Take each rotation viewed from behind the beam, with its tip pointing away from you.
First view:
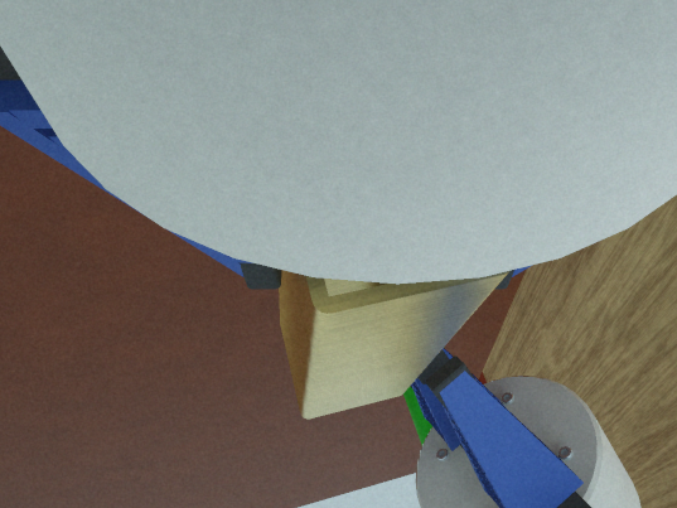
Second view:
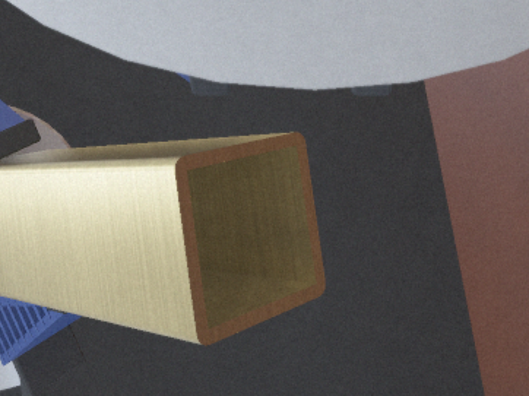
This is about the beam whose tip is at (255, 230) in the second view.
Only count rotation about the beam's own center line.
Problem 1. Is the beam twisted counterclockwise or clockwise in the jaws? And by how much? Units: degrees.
15° counterclockwise
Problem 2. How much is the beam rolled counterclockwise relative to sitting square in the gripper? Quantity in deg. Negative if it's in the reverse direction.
+15
